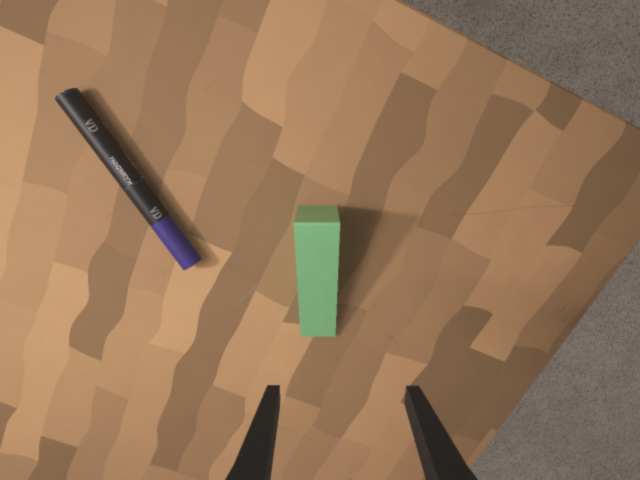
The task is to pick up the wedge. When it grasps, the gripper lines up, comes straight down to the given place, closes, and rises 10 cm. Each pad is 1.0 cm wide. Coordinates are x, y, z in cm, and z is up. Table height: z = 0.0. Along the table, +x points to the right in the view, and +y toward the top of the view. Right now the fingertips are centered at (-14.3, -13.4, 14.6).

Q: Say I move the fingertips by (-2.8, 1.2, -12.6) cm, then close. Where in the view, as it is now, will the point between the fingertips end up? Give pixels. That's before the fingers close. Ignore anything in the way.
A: (294, 259)

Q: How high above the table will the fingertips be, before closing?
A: 2.0 cm

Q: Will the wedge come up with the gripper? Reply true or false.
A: false
